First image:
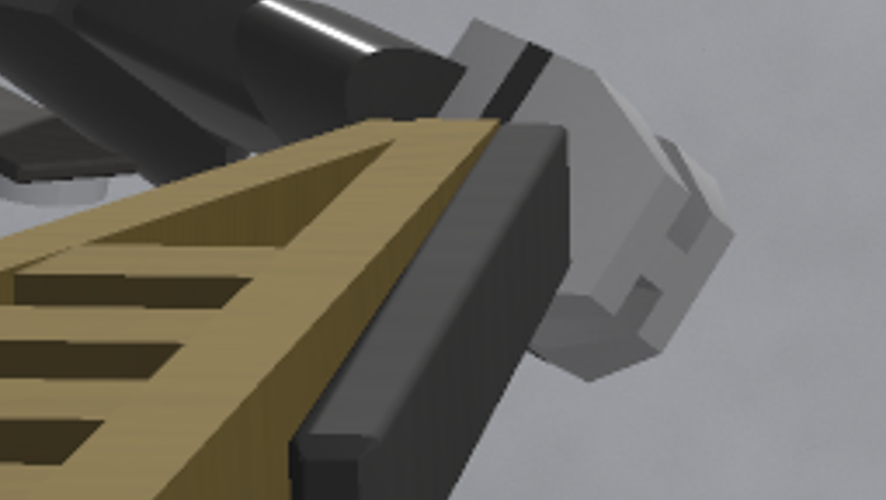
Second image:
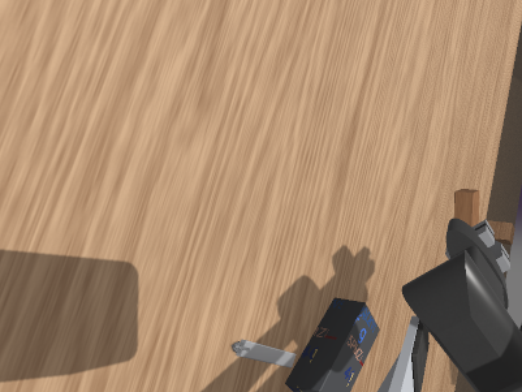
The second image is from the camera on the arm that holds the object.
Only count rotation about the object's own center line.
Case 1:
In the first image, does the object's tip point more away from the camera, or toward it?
Toward
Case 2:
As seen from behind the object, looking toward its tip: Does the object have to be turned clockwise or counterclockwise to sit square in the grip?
Clockwise
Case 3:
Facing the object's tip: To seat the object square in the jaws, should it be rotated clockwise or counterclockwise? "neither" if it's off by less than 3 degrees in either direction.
Counterclockwise
